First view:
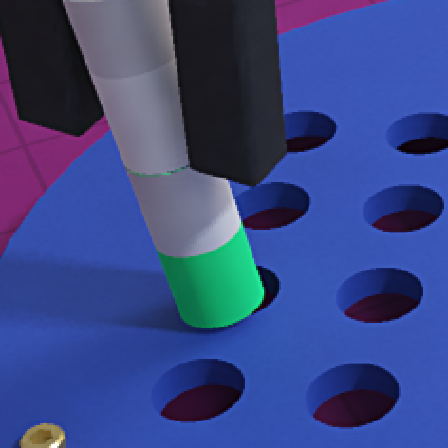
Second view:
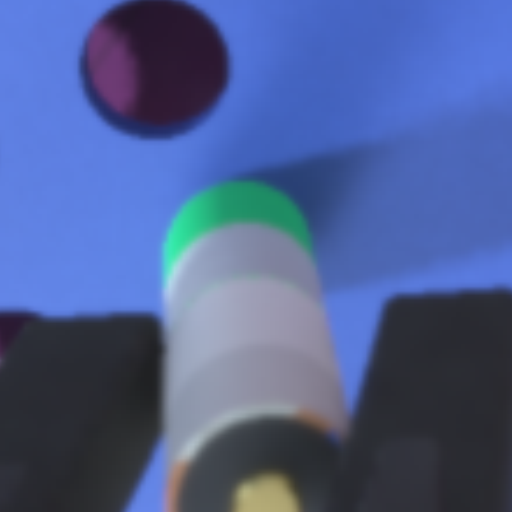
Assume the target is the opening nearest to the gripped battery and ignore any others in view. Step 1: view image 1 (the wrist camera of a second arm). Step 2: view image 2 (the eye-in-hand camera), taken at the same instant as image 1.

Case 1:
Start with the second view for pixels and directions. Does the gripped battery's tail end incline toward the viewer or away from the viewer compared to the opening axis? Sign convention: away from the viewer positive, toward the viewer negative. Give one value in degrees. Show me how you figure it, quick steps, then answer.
If it were straight, the gripped battery would be seen about 19° from end-on
It's seen about 18° from end-on
Its tail end leans 19 - 18 = 1° toward the viewer, so its tip points away from the viewer
Answer: -1
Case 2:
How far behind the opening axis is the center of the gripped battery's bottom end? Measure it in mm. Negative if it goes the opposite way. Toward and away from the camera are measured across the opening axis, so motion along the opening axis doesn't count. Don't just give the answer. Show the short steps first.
The second view: tip at (238, 248), opening at (245, 290)
The first view: tip at (222, 303), opening at (236, 290)
Let g be the gap along the axis, d the offset away from the second view's camera, and s the offset to the right in the second view
s ≈ -1.2 mm
In the second view it looks -2.9 mm out along the axis: 0.34 g + 0.94 d + 0.01 s = -2.9
In the first view it looks -1.2 mm out along the axis: 0.79 g + 0.35 d + 0.49 s = -1.2
Solving: g = 0.7 mm, d = -3.3 mm
Answer: -3.3
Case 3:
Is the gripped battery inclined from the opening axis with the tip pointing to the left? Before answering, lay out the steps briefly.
Tip at (238, 248)
30 mm back along its center line: (255, 402)
If it were straight, that would be at (200, 412)
The difference has a component of 51.4 px to the right
At about 16.93 px/mm, that's 51.4 / 16.93 = 3.0 mm
Its tail end leans asin(3.0 / 30) = 6° that way, so its tip points to the left
Answer: Yes
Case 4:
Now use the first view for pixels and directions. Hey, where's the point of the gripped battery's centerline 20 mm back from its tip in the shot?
(174, 167)
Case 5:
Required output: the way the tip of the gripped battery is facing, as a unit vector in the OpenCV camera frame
[0.15, 0.78, 0.61]
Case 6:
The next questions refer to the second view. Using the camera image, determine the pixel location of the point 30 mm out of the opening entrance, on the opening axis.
(209, 462)
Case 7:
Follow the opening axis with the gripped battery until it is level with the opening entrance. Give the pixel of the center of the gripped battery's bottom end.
(238, 245)
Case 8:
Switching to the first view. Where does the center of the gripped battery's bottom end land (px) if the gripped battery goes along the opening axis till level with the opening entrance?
(223, 307)
